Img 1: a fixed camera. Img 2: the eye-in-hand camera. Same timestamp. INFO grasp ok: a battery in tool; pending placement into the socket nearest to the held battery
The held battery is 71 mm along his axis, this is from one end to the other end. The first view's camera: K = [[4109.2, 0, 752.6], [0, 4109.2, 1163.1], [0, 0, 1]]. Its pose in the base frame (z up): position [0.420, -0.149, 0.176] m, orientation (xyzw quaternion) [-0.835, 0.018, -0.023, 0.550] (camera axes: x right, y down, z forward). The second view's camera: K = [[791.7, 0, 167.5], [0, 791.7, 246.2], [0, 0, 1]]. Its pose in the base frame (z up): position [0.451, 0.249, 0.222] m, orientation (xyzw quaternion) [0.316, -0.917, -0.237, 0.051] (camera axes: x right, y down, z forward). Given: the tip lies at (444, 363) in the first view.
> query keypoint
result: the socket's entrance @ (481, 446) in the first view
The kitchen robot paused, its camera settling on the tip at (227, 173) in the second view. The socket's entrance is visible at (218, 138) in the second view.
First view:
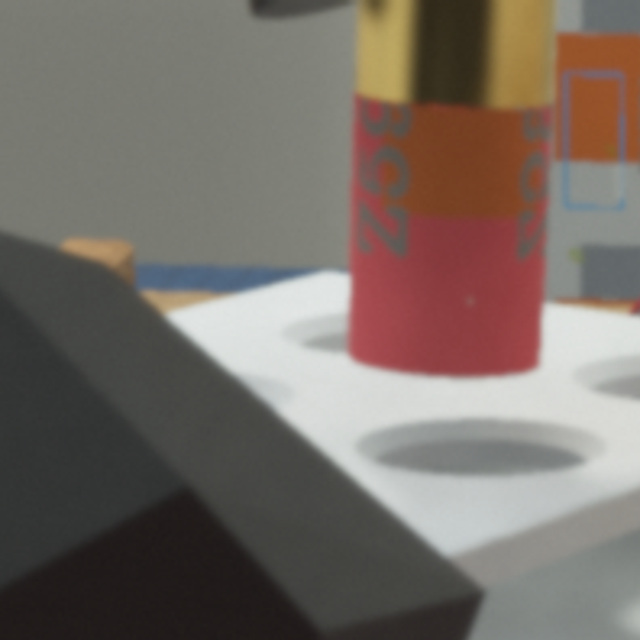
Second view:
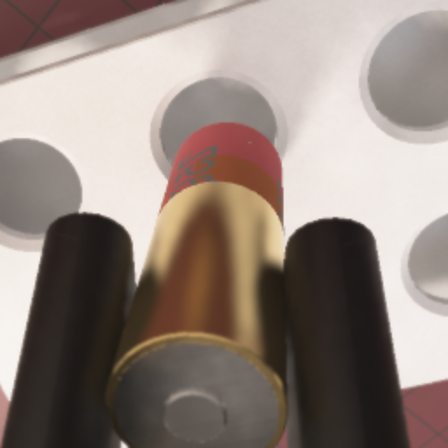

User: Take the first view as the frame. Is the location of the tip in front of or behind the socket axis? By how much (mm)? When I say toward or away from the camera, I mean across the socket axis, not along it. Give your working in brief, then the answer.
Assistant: The first view: tip at (444, 363), socket at (481, 446)
The second view: tip at (227, 173), socket at (218, 138)
Let g be the gap along the axis, d the offset away from the first view's camera, and s the offset to the right in the first view
s ≈ -3.9 mm
In the first view it looks 8.8 mm out along the axis: 0.97 g + 0.23 d = 8.8
In the second view it looks 6.8 mm out along the axis: 0.34 g + 0.74 d - 0.58 s = 6.8
Solving: g = 8.5 mm, d = 2.2 mm
Final answer: Behind, 2.2 mm

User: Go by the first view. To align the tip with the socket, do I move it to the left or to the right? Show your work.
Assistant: Tip at (444, 363), socket at (481, 446)
Gap along the axis ≈ 8.5 mm
Pushed straight in, it lands at (445, 441)
Its miss has a component of 36.1 px to the left
Scale that way ≈ 9.25 px/mm
Offset = 36.1 / 9.25 = 3.9 mm
Final answer: Right

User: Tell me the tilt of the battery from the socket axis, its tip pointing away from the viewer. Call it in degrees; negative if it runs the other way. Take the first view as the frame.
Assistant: -2

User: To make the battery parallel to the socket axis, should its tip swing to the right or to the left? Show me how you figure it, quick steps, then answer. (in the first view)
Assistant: Tip at (444, 363)
30 mm back along its center line: (454, 77)
If it were straight, that would be at (440, 78)
The difference has a component of 13.7 px to the right
At about 9.54 px/mm, that's 13.7 / 9.54 = 1.4 mm
Its back end leans asin(1.4 / 30) = 3° that way, so its tip points to the left
Final answer: Right

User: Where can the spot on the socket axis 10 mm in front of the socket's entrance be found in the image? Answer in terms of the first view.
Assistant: (480, 354)

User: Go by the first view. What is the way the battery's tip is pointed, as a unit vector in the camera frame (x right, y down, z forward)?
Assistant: [-0.06, 0.93, 0.35]

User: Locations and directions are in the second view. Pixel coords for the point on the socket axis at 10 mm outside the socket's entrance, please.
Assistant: (218, 156)

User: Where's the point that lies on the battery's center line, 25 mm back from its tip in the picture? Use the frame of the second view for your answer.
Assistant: (219, 232)

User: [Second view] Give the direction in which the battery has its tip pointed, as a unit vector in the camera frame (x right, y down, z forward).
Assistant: [0.12, -0.47, 0.88]

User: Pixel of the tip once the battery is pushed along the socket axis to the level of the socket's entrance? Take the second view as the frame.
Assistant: (227, 157)
